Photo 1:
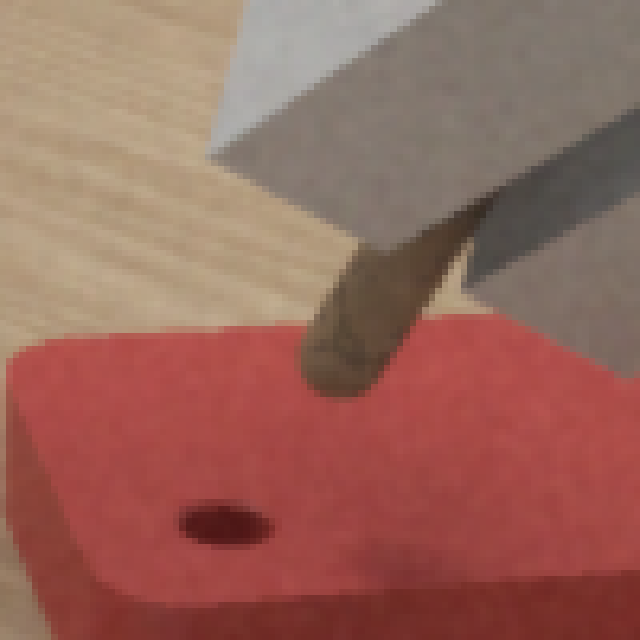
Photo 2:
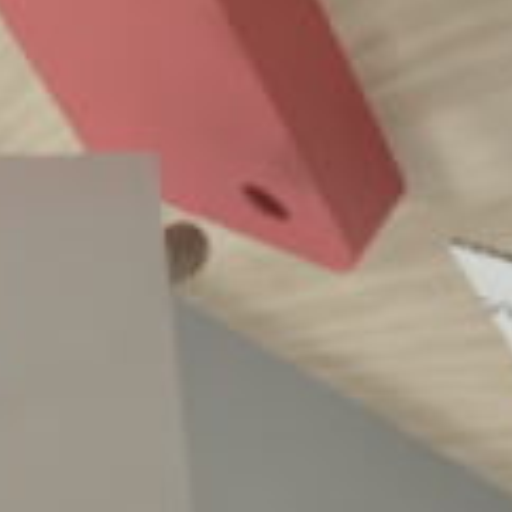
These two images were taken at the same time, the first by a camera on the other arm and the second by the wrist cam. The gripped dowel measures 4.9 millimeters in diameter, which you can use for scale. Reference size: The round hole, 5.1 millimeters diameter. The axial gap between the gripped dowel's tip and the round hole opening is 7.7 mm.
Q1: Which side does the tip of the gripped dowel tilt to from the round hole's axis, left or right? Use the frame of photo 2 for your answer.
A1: right
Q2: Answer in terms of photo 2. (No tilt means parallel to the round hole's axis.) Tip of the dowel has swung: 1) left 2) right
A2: 2
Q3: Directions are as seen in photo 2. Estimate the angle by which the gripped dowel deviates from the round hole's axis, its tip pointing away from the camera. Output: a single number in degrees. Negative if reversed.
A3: +24
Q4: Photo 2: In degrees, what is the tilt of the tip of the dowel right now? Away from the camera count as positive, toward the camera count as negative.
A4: +24°
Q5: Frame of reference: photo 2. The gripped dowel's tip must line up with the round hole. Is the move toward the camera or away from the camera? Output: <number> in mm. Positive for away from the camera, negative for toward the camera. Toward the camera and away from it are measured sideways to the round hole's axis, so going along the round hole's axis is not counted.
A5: +3.8
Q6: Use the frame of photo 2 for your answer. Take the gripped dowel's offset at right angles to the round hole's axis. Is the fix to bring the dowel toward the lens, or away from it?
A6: Away from the lens, 3.8 mm.
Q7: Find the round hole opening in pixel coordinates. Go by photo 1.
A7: x=227, y=522
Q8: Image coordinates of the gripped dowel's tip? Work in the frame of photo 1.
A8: x=318, y=392
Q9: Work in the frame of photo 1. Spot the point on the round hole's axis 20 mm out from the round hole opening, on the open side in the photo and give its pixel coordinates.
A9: x=243, y=183
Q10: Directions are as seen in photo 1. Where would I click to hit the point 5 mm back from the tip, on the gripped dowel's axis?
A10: x=367, y=316
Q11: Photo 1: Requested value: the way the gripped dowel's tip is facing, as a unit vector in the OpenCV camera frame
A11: [-0.53, 0.80, 0.27]
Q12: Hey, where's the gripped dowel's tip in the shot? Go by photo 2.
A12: x=200, y=238
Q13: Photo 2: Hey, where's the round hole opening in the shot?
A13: x=264, y=203
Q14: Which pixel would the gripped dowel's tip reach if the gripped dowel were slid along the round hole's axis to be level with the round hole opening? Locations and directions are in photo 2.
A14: x=248, y=173
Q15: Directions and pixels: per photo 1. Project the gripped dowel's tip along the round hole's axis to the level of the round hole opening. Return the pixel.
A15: x=311, y=517
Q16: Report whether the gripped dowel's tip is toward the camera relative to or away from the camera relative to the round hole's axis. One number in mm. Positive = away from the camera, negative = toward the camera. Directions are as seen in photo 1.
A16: +1.2
